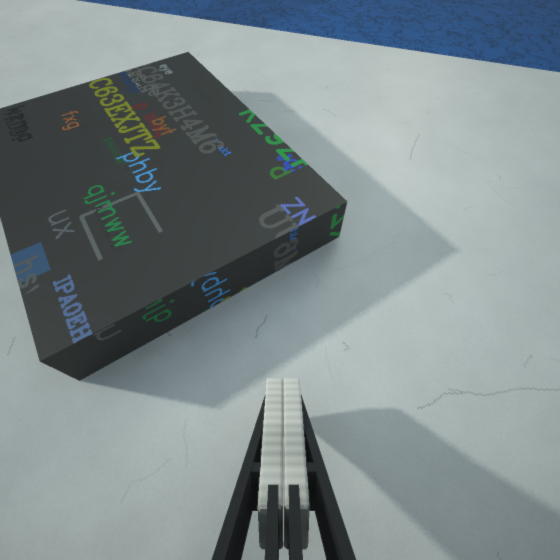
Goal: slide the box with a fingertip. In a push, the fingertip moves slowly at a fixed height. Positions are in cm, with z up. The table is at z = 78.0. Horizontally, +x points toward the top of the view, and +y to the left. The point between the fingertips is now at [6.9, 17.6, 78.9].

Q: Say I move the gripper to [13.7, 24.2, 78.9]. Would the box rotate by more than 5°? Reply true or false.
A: true

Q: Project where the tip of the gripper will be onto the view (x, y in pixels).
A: [125, 228]

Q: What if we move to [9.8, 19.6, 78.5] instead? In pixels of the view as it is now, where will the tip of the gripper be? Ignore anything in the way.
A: [228, 317]

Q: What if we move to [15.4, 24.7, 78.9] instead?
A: [123, 199]

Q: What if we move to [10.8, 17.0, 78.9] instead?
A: [298, 286]
